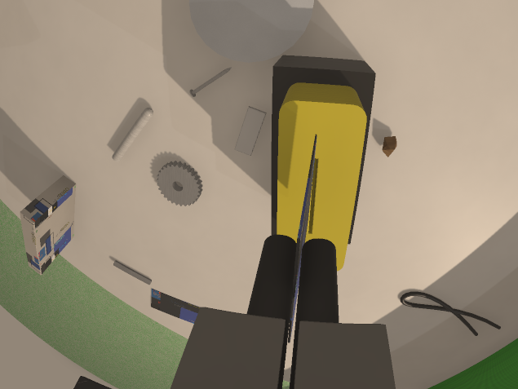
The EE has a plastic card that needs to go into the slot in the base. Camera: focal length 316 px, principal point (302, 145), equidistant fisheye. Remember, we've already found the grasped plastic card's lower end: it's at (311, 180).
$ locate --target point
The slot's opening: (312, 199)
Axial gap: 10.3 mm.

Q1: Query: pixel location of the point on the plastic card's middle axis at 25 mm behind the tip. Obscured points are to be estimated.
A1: (308, 203)

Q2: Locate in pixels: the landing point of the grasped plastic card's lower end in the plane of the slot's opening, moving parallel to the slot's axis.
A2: (312, 171)

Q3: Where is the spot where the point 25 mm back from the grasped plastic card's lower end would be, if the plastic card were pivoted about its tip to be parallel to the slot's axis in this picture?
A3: (310, 205)

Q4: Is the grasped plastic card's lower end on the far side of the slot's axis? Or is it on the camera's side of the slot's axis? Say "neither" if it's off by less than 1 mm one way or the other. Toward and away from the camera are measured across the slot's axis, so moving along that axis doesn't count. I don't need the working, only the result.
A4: Camera's side

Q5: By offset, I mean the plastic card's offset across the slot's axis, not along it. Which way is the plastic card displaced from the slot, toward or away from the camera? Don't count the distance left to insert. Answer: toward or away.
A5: toward

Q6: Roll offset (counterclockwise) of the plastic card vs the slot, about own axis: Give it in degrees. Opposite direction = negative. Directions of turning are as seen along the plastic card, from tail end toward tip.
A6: -1

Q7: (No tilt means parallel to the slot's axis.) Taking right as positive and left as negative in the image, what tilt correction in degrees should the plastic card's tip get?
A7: -2°

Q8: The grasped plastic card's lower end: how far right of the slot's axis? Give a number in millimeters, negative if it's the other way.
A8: -1.3

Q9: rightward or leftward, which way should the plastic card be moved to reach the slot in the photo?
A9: rightward

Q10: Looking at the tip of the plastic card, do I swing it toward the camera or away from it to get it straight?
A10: Toward

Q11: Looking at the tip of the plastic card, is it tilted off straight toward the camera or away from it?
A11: Away

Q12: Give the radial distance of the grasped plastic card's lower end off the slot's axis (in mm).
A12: 19.5
